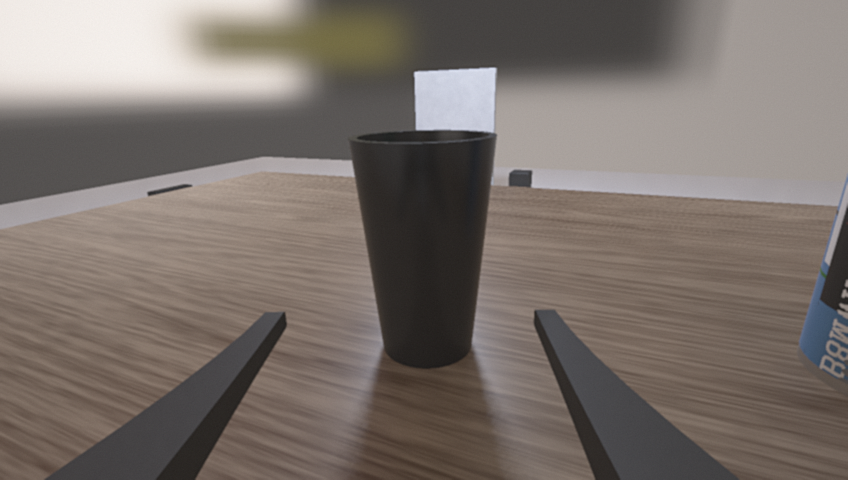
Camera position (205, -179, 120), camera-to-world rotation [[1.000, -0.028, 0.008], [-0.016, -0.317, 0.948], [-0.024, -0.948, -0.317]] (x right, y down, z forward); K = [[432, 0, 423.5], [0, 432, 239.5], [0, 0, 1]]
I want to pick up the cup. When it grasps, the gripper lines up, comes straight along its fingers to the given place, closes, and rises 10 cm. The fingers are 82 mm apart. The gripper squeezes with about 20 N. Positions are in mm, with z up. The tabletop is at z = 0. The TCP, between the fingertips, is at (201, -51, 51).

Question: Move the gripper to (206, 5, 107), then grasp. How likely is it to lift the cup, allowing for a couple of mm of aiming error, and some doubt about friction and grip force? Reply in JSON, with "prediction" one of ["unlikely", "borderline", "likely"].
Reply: {"prediction": "borderline"}

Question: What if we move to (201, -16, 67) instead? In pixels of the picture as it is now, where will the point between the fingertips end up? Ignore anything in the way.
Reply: (409, 235)

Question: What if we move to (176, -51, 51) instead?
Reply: (335, 319)

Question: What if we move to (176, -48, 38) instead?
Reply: (338, 346)

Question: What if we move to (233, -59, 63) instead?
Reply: (514, 289)

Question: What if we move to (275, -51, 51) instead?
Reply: (634, 310)

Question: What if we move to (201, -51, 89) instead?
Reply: (404, 203)
